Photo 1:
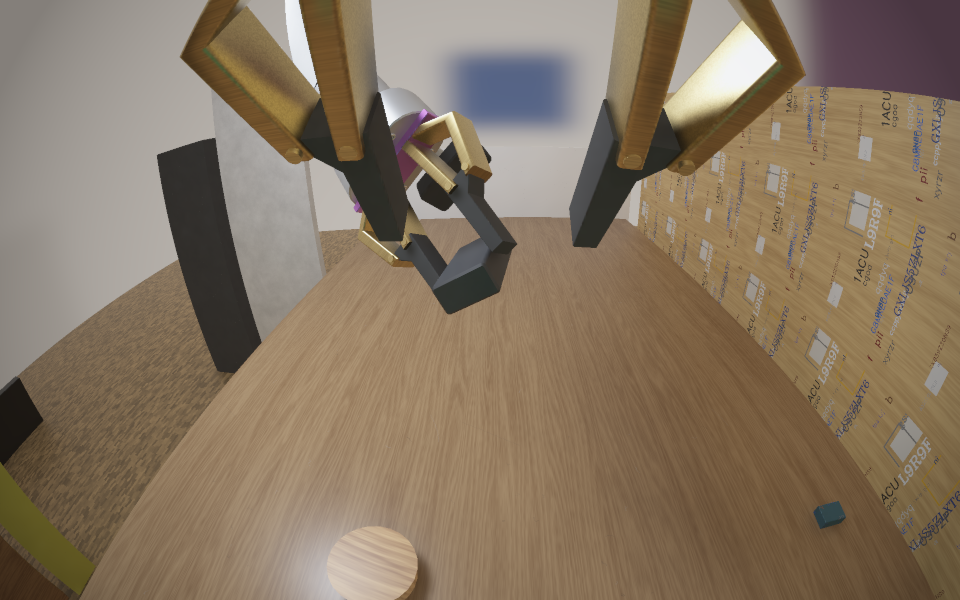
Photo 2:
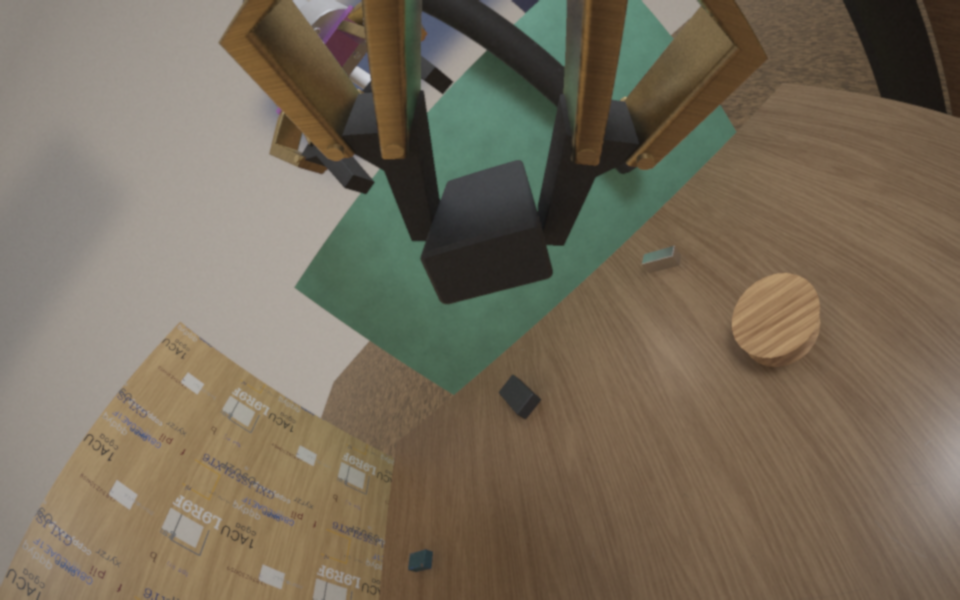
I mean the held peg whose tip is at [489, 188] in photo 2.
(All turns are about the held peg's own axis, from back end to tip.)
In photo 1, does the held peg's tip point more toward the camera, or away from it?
Toward
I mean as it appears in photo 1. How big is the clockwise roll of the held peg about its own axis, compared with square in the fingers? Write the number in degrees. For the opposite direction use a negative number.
19
